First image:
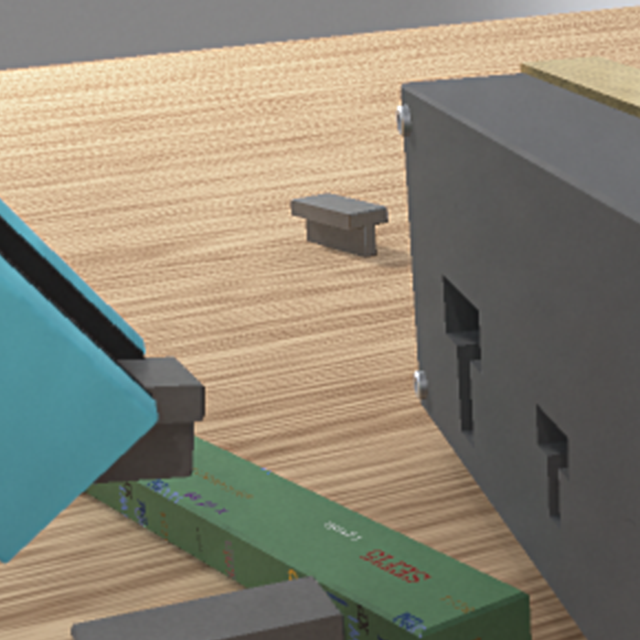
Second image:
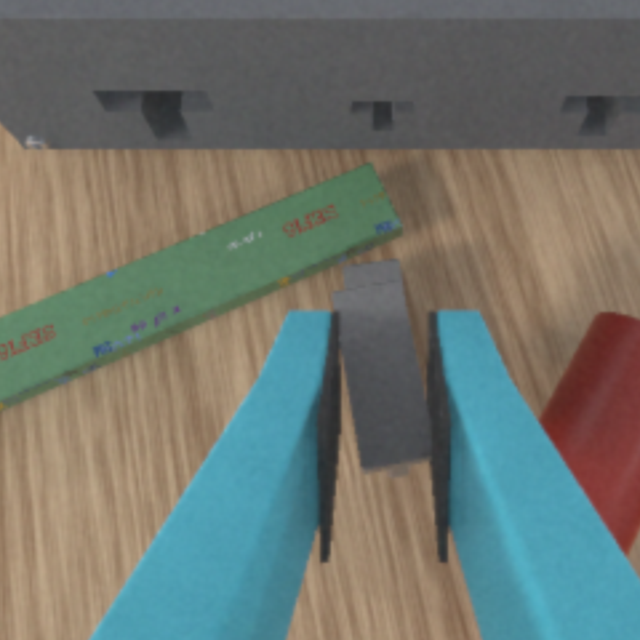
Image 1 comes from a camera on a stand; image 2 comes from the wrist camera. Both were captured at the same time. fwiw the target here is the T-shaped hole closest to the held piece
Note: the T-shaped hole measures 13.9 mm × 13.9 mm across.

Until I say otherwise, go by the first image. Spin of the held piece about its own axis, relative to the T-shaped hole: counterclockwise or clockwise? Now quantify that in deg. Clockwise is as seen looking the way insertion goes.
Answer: 0°
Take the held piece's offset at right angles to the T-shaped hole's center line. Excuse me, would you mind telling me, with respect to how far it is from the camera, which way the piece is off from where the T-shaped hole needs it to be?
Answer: Too near the camera
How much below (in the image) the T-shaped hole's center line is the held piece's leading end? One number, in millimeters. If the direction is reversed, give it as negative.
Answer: -11.7
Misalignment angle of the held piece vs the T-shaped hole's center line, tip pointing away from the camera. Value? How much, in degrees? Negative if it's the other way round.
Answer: 13
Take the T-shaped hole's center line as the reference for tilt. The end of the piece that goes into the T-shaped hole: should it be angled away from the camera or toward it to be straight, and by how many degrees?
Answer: Toward the camera, 13°
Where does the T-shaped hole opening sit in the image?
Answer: [553, 472]
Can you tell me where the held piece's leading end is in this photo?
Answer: [191, 421]
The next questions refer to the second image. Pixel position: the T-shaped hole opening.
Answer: [382, 116]
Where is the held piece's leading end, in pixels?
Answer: [366, 297]
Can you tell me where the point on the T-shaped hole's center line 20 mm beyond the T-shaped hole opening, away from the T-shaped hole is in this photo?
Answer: [382, 201]
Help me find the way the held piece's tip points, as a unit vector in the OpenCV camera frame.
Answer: [-0.19, -0.85, 0.49]
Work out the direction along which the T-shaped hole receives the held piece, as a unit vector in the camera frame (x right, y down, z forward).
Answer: [0.00, -0.93, 0.38]
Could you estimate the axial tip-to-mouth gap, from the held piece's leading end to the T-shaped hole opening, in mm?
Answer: 43.7 mm
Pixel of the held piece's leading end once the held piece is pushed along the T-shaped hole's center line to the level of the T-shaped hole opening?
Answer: [368, 91]
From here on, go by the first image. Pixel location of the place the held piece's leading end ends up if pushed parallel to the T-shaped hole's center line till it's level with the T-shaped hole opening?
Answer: [543, 378]
